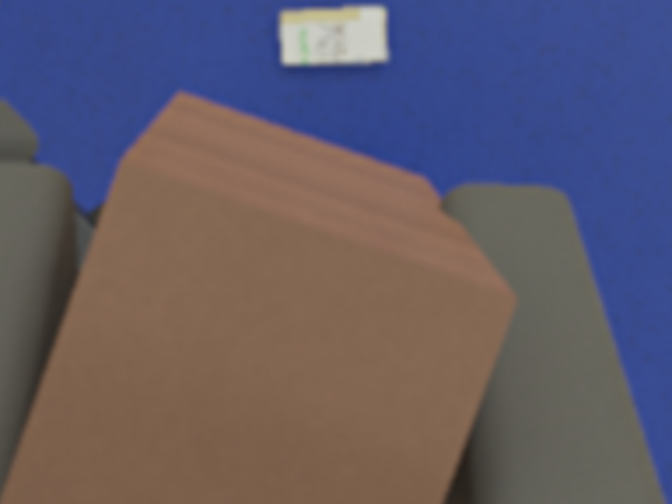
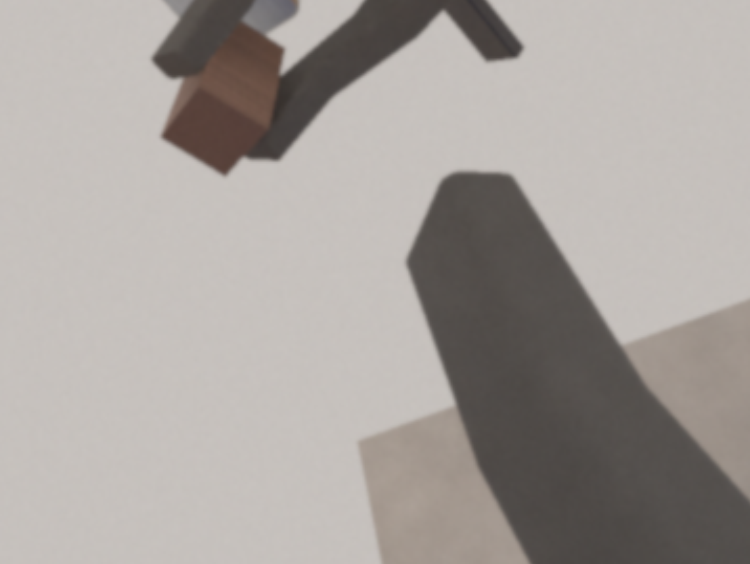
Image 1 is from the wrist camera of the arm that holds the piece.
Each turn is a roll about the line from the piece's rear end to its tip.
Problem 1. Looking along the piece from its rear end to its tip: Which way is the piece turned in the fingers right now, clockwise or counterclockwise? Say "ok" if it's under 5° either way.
Clockwise
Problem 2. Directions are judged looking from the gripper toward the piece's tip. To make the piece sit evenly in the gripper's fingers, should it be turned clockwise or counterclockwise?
Counterclockwise
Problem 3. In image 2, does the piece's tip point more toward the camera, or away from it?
Toward
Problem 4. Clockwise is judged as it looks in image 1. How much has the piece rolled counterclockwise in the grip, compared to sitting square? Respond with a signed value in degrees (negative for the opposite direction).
-16.9
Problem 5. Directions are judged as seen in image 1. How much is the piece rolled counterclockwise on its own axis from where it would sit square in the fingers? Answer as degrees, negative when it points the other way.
-16.9
